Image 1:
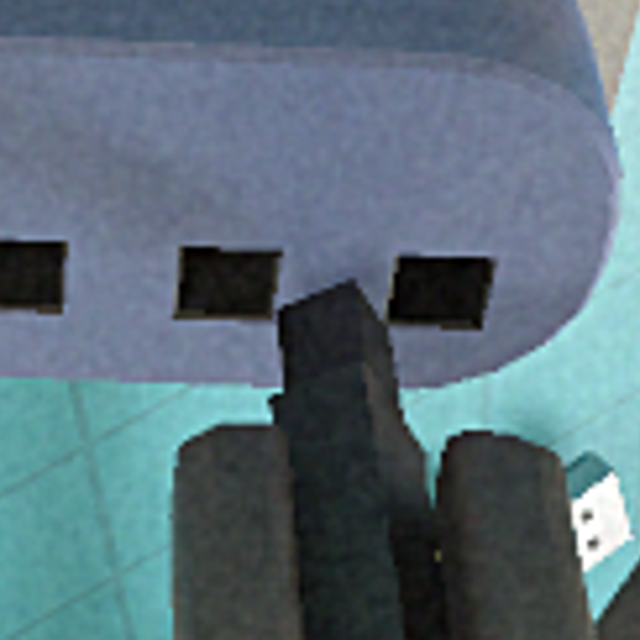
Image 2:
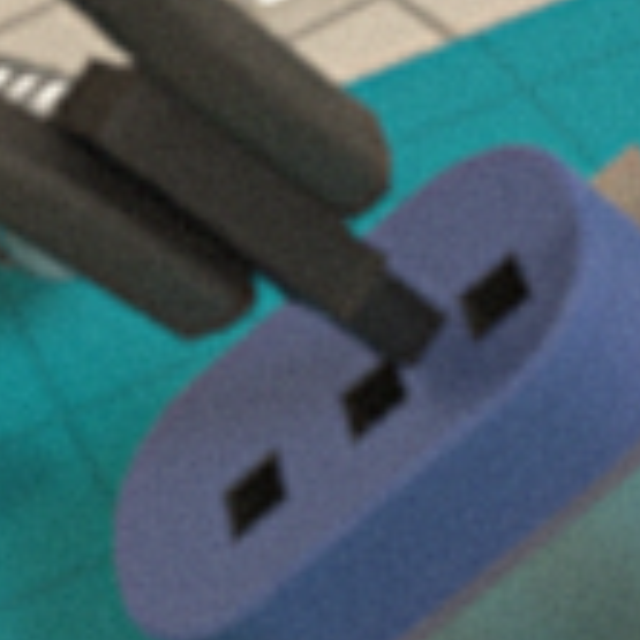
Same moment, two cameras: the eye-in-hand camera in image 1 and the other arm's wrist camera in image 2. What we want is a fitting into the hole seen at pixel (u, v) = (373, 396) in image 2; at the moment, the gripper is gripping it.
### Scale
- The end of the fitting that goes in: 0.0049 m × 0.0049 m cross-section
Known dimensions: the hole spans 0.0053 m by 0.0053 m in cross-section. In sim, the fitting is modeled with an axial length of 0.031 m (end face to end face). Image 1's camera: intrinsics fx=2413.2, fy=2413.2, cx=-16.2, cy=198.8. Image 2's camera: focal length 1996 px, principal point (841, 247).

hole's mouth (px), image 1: (226, 284)
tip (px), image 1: (332, 318)
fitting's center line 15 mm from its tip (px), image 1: (360, 519)
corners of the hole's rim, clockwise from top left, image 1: (183, 249), (277, 253), (268, 319), (176, 315)
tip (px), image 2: (414, 337)
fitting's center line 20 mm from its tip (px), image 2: (217, 188)
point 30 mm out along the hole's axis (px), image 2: (54, 191)
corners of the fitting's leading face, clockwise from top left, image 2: (413, 302), (450, 316), (414, 372), (377, 357)
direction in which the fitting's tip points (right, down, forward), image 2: [0.51, 0.53, 0.68]
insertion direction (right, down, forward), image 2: [0.52, 0.49, 0.70]
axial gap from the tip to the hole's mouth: 2.1 mm
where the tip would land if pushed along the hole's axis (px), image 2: (433, 350)
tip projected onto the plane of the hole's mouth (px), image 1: (329, 292)
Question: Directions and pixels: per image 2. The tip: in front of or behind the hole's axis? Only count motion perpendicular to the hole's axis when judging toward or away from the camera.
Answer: in front
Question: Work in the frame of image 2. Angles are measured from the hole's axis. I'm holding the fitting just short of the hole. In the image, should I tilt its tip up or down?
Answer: Up
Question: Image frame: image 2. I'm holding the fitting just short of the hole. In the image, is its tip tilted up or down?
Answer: Down
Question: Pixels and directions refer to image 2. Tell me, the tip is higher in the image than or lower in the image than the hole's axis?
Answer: higher
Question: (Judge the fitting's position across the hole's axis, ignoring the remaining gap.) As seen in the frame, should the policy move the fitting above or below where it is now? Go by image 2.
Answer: Below
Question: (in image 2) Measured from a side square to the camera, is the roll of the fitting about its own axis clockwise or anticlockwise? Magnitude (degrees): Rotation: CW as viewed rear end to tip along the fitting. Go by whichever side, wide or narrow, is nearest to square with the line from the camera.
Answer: Can't tell exactly from this view: somewhere between 7.0° clockwise and 28.0° anticlockwise. A closer look or another angle would help.
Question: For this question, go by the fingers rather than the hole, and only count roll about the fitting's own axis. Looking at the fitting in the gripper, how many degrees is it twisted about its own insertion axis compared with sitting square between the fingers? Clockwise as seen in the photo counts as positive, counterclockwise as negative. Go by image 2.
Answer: -31.7°
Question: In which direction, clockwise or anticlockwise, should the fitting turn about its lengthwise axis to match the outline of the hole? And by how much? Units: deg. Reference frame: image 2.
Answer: 31.6° clockwise
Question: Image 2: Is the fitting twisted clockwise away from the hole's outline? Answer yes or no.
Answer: No
